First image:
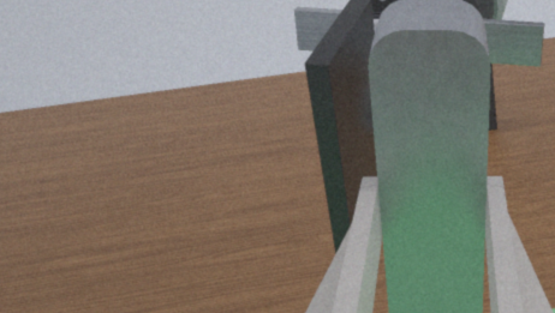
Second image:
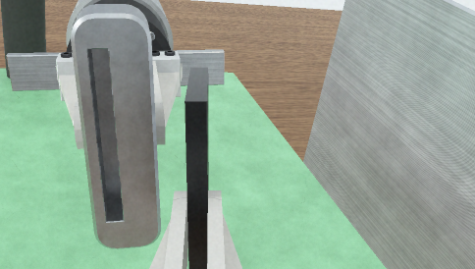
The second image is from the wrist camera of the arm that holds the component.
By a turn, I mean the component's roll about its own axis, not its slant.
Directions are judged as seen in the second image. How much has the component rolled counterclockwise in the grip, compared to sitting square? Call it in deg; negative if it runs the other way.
0
